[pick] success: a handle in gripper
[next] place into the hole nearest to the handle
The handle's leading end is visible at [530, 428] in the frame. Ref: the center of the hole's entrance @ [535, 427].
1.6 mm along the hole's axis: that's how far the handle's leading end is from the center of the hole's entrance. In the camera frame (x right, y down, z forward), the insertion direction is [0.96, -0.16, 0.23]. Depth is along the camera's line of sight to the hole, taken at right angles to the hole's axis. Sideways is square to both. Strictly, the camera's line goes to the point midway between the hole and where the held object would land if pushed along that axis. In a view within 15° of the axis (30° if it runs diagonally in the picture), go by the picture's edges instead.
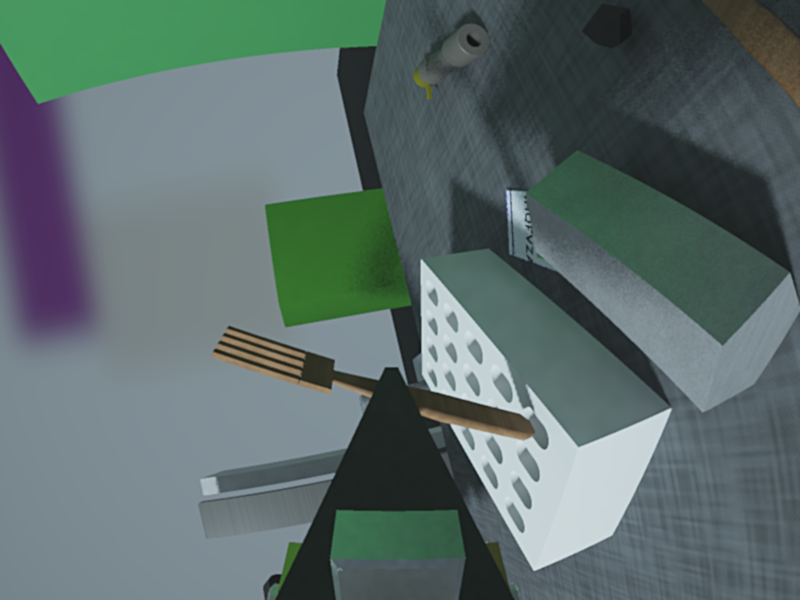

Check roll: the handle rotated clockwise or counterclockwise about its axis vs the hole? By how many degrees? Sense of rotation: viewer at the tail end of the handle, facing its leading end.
4° counterclockwise
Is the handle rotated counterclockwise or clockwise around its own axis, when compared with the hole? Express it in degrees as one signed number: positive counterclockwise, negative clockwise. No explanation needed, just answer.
4
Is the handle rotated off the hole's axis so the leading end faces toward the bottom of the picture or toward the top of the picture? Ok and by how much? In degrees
26° down
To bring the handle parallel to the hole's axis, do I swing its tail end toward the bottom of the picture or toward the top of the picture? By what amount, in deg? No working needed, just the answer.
26° down
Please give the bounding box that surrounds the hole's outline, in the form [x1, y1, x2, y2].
[522, 405, 549, 449]
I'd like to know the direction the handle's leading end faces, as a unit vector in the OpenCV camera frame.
[0.93, 0.31, 0.19]
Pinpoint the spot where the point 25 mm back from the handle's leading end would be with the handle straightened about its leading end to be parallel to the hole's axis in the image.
[468, 447]
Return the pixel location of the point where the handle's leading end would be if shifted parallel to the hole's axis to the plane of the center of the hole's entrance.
[534, 427]
